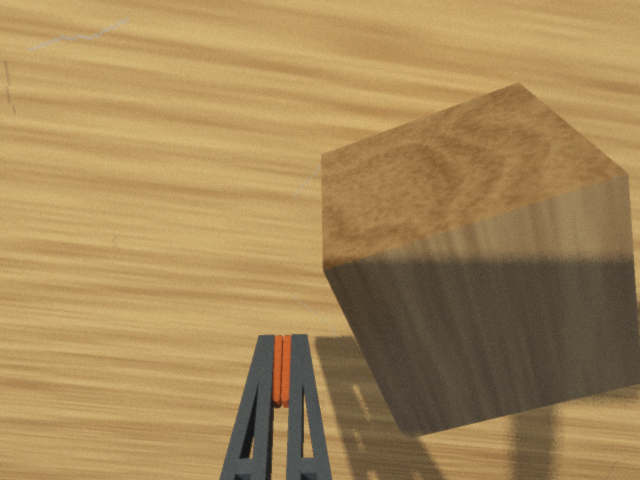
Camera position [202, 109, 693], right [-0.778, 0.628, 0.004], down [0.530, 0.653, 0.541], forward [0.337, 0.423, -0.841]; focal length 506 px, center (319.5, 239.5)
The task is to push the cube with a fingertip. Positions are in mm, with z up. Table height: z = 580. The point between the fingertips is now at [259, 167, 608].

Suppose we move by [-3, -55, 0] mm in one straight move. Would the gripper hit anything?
No.
